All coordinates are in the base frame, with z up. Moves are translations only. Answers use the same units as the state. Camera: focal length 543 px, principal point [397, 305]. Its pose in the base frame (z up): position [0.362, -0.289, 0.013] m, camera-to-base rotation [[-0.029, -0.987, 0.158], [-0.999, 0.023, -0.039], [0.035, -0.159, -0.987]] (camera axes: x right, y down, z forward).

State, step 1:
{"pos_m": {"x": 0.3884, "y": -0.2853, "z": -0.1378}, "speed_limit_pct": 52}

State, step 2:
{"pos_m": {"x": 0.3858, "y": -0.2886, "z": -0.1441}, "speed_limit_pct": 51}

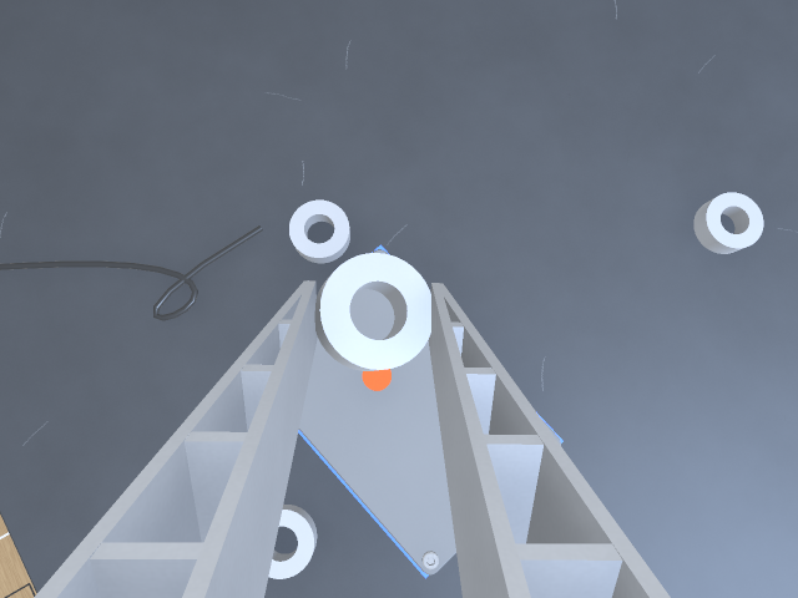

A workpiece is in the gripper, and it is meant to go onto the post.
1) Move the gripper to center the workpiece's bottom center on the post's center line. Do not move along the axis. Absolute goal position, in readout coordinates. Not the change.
{"x": 0.3690, "y": -0.2908, "z": -0.1441}

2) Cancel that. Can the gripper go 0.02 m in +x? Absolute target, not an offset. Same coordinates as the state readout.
{"x": 0.4058, "y": -0.2886, "z": -0.1441}
